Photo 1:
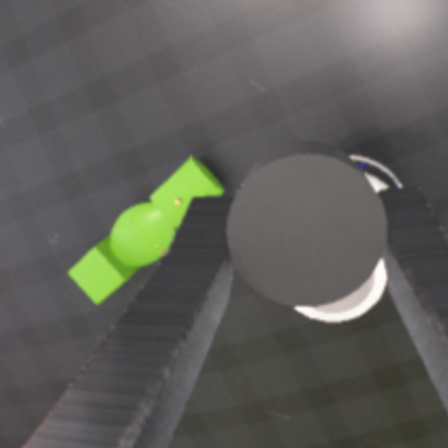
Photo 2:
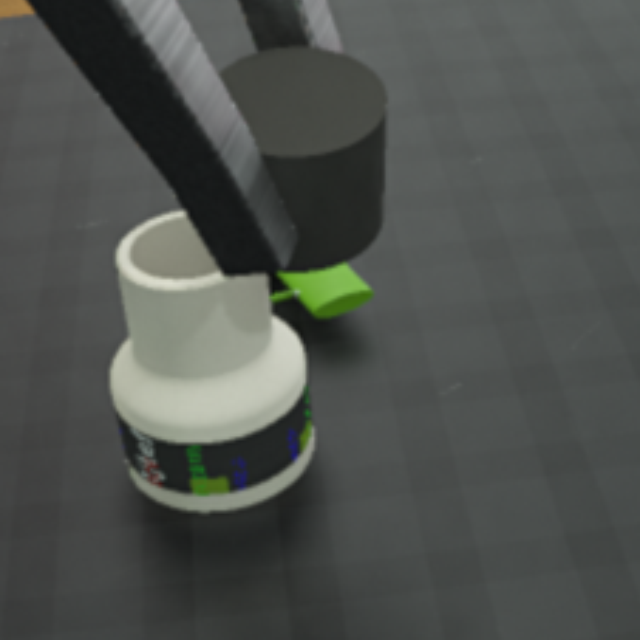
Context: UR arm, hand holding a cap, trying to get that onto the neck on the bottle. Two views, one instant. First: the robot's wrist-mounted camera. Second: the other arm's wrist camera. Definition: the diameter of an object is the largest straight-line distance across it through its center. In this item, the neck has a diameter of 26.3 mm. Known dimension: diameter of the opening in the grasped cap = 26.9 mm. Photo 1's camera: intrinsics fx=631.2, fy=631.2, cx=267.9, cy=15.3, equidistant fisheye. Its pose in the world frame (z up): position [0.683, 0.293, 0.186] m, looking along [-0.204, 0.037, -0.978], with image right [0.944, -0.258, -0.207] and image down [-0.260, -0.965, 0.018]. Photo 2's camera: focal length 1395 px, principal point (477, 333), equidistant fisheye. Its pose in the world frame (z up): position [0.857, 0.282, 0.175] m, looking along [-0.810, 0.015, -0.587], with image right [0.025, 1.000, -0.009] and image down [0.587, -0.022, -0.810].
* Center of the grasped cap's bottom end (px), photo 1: (306, 206)
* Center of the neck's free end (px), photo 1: (330, 274)
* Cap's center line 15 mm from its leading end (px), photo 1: (306, 221)
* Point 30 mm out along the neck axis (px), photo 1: (312, 335)
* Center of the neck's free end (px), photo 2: (188, 246)
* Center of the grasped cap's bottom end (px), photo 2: (297, 215)
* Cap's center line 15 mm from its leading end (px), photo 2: (296, 147)
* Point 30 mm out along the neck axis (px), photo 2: (167, 93)
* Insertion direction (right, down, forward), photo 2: [0.01, 0.81, 0.59]
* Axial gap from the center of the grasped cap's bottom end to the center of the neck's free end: 5.5 mm
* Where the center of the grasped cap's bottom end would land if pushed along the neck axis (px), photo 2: (300, 242)
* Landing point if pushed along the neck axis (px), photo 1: (309, 198)

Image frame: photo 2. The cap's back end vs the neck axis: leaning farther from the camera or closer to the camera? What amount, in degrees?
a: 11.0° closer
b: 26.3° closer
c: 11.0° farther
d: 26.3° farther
a

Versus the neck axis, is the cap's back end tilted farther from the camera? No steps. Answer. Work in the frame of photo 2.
No
